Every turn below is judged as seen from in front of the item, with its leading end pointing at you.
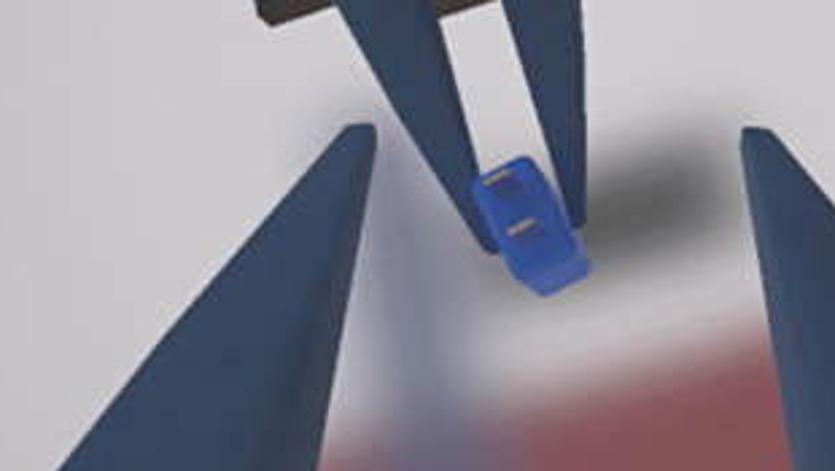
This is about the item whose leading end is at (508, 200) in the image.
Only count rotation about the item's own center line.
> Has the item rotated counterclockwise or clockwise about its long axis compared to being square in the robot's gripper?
Counterclockwise

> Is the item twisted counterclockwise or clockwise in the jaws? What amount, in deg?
10° counterclockwise

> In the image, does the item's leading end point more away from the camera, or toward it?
Toward
